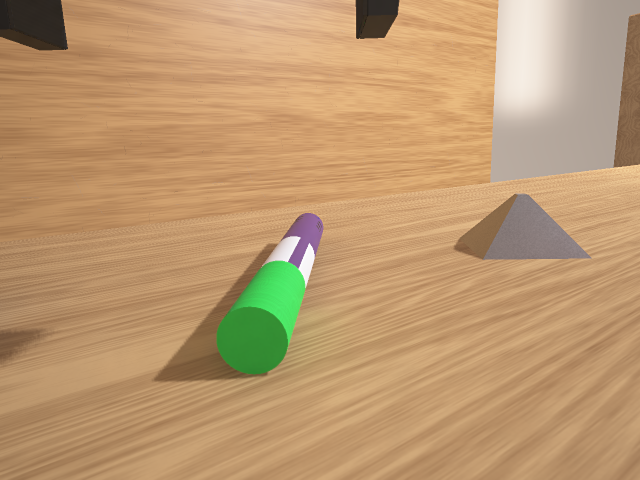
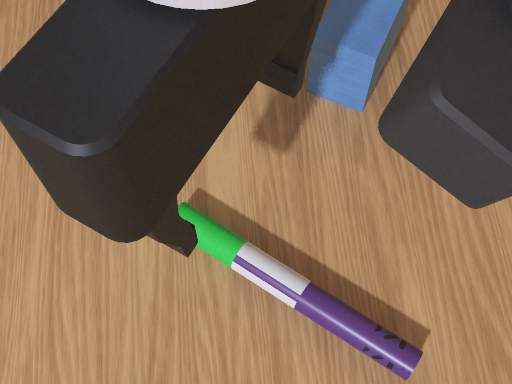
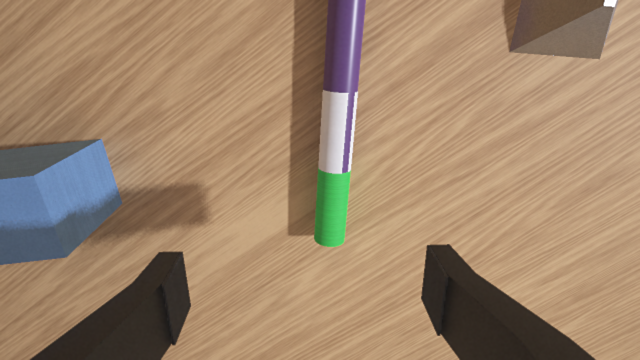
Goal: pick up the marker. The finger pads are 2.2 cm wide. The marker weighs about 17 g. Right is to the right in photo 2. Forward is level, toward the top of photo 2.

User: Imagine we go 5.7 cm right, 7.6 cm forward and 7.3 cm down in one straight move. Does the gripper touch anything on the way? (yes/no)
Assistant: yes
